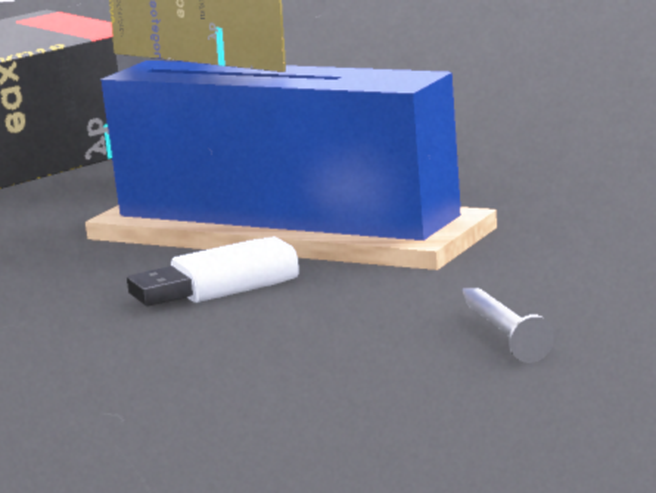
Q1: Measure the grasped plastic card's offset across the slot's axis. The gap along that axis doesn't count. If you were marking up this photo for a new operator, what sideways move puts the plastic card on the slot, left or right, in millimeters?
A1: Right, 10.5 mm
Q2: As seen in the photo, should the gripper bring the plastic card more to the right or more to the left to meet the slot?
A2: It should bring it more to the right.
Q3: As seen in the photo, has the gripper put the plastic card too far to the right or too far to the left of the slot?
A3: It has put it too far to the left.
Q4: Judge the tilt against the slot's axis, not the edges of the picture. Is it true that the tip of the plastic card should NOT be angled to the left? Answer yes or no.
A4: yes
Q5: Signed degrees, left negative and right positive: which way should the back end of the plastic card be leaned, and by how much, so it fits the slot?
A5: -2°
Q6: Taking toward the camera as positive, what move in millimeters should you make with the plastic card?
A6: 7.8 mm
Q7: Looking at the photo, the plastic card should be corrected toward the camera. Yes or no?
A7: Yes
